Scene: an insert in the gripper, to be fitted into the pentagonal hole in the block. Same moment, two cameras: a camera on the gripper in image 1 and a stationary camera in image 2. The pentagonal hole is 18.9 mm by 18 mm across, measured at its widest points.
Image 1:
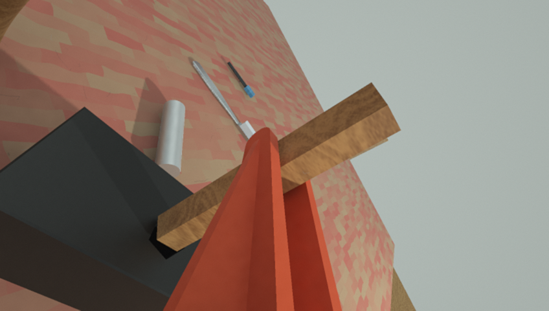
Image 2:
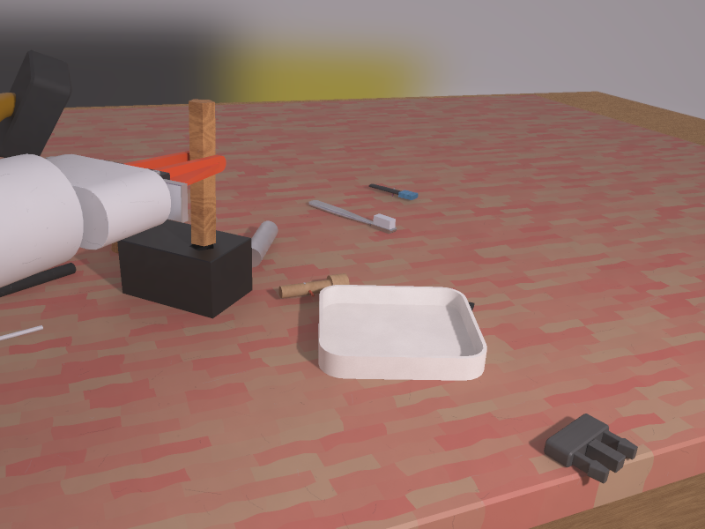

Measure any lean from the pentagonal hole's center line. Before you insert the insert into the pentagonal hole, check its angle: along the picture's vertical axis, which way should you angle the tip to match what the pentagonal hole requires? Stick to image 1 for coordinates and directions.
Up
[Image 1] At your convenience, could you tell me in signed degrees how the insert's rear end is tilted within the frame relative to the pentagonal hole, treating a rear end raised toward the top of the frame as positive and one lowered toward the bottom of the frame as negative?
+2°
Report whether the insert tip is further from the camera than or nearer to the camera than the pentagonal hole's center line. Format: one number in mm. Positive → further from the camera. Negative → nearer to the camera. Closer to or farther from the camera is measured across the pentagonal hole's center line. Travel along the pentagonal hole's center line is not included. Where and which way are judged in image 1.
+2
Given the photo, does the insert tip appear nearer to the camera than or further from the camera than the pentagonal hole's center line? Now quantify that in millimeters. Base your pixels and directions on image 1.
Further, 2 mm
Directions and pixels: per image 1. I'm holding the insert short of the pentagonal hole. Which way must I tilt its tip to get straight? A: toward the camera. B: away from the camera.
B
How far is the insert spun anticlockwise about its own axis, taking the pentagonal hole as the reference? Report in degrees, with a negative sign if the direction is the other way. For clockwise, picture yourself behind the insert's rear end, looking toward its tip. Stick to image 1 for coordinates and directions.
+20
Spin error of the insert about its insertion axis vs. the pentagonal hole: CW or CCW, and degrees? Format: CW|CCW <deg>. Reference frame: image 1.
CCW 20
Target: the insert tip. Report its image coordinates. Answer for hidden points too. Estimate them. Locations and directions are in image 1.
[171, 231]
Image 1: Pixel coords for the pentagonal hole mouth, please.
[168, 237]
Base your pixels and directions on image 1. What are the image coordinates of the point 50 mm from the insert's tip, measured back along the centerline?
[256, 181]
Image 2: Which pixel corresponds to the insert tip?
[203, 241]
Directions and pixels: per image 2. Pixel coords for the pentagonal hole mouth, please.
[202, 245]
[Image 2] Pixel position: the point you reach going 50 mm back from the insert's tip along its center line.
[202, 177]
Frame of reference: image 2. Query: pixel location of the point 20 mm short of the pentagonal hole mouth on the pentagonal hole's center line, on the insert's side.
[201, 220]
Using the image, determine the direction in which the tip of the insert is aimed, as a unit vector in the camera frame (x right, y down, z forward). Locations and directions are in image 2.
[-0.07, 0.93, 0.37]
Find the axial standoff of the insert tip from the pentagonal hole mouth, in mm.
2 mm
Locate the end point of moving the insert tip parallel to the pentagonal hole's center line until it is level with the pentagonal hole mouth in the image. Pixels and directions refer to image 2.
[203, 244]
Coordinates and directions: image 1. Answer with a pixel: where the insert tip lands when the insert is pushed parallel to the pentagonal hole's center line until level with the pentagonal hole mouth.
[168, 232]
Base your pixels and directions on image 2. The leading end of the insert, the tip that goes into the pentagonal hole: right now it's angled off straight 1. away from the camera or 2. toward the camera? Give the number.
2
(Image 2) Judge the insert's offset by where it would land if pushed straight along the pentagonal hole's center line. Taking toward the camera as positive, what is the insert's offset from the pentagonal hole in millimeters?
-2 mm
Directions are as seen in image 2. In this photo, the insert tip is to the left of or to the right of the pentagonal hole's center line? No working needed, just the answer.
Right
